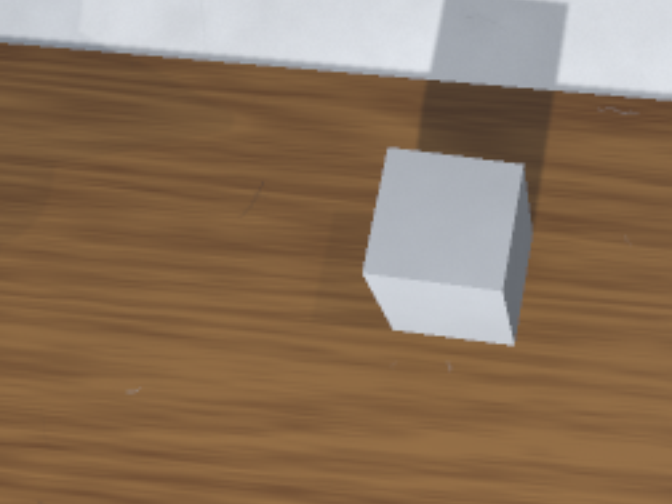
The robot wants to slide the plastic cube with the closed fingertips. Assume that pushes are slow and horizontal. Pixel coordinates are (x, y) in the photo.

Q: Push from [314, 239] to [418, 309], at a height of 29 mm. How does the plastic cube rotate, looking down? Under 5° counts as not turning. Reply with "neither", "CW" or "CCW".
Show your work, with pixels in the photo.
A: In the photo, it goes mostly right.
The center of mass is at [454, 252]. Projected to the push's height, it's at [449, 236].
The push's line passes below the center of mass.
Pushing right, below the center of mass, turns it counterclockwise.
Answer: CCW
